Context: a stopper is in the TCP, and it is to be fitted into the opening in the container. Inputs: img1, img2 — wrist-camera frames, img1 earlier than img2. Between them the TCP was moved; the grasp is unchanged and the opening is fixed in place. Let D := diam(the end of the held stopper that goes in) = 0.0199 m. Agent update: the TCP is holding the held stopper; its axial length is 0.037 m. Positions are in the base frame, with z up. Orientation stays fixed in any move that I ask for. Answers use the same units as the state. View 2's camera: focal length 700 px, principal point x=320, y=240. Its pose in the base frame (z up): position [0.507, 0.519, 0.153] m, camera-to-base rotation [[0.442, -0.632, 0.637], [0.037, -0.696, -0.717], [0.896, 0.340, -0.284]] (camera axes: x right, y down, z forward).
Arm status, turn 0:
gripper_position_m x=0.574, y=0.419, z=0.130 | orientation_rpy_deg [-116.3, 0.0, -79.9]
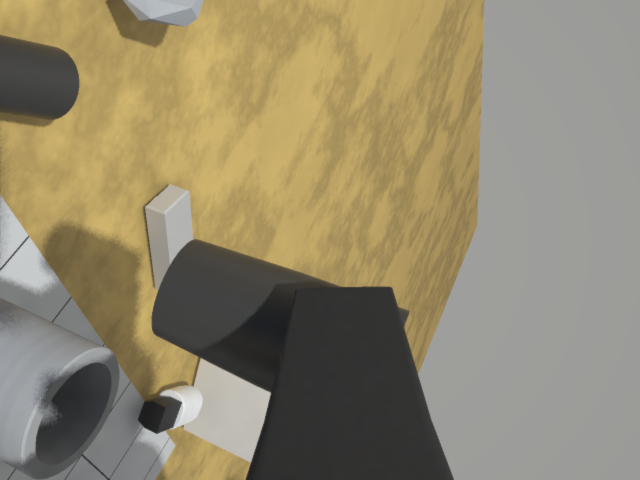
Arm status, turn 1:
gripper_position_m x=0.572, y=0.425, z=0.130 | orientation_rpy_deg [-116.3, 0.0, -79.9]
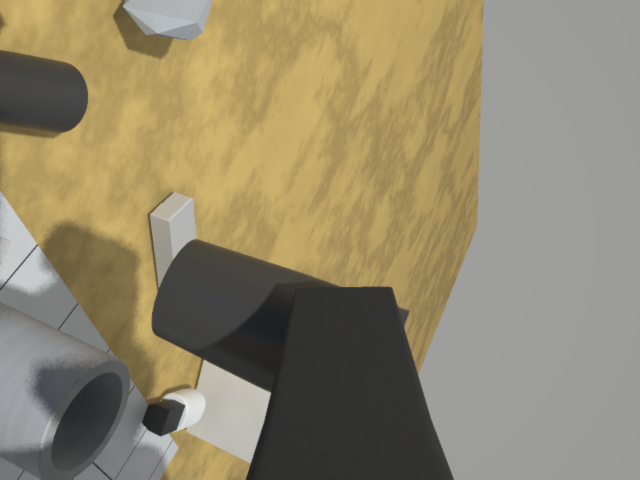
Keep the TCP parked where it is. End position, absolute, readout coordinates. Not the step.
x=0.572, y=0.425, z=0.130
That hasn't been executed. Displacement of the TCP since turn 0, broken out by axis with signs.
x=-0.002, y=0.006, z=0.000
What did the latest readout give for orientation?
[-116.3, 0.0, -79.9]
